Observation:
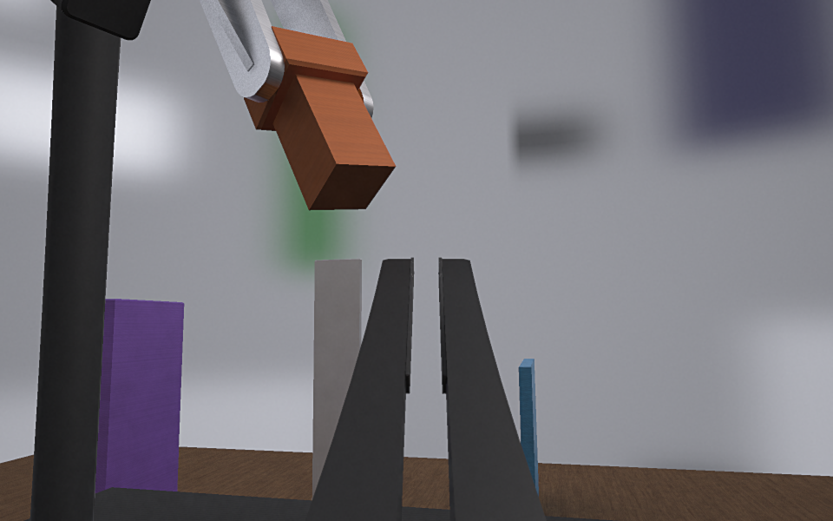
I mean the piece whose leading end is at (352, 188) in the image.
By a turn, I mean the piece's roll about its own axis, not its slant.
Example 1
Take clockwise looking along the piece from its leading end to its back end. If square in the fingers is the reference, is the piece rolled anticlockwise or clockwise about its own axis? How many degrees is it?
Anticlockwise, 16°

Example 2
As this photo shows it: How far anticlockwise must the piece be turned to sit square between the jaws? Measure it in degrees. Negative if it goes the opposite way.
-16

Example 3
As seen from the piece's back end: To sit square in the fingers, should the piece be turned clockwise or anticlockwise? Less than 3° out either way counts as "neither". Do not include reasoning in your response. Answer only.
Anticlockwise

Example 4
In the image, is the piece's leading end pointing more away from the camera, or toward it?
Toward
